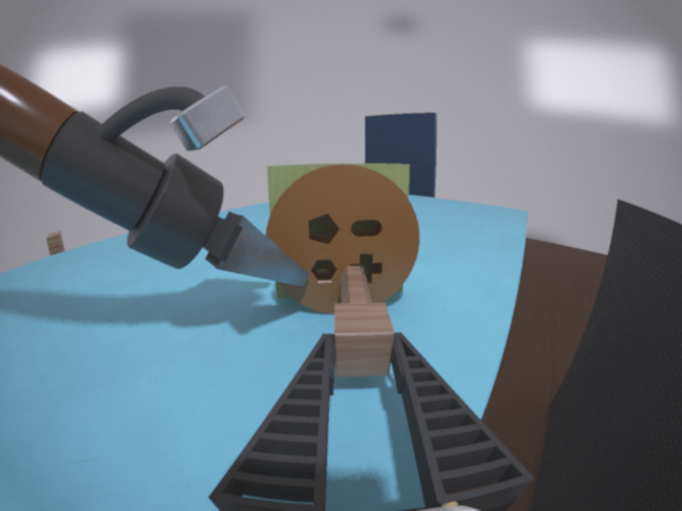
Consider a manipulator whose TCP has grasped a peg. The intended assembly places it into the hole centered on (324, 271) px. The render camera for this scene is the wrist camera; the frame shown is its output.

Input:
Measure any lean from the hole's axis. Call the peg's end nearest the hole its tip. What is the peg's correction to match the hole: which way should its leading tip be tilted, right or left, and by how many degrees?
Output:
Left, 4 degrees
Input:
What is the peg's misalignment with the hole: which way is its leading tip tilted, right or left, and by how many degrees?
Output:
Right, 4 degrees
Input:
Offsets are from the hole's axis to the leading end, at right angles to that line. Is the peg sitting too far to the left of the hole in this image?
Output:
No
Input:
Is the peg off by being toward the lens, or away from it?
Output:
Away from the lens, 10.3 mm.
